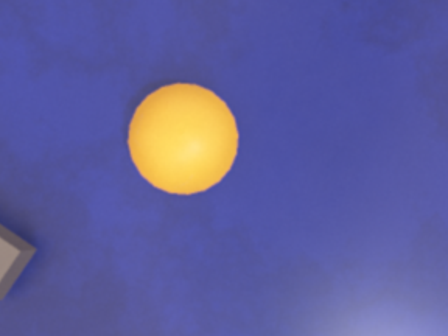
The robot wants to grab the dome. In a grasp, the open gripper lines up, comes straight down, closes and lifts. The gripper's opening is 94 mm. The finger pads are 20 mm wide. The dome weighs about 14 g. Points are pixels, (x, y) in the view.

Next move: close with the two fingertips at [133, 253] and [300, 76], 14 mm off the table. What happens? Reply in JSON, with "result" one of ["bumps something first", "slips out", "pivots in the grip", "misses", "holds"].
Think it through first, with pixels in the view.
Way in: clear.
The fingers overlap it by 7 mm from their tips.
They meet a corner or a slope.
That's too steep for friction to hold.
Answer: {"result": "slips out"}
